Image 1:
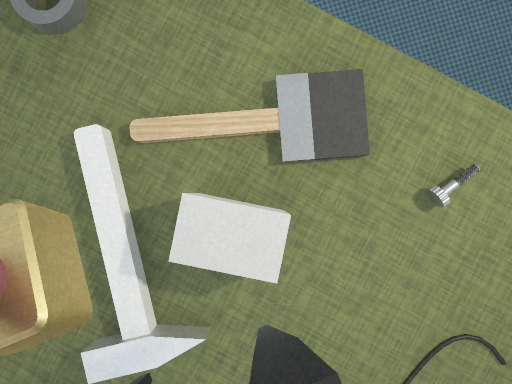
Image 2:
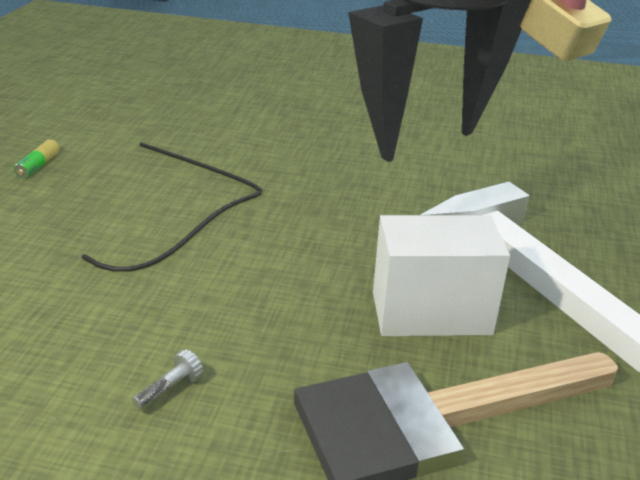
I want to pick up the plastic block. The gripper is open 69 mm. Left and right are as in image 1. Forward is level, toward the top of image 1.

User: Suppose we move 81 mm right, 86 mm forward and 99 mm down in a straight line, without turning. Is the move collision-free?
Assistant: No
